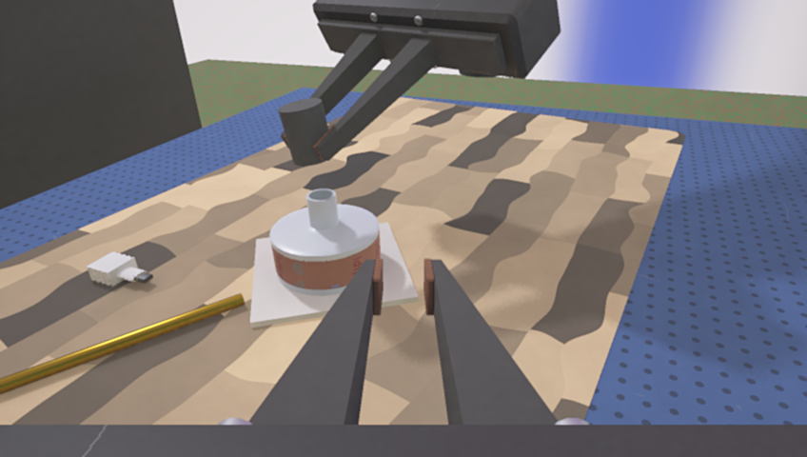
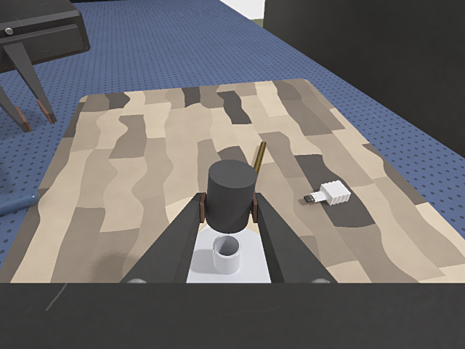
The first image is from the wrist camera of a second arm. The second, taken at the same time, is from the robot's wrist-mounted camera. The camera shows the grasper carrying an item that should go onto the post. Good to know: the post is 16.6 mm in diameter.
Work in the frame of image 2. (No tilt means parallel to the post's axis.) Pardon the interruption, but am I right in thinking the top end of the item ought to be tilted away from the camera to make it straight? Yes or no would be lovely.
No

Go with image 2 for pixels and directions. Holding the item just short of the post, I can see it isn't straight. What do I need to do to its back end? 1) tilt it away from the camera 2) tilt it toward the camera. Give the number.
2

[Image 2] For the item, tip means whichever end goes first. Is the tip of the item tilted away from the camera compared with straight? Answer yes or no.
no

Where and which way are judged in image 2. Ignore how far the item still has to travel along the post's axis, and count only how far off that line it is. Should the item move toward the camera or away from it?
toward

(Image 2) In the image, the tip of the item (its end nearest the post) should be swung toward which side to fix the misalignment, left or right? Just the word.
right
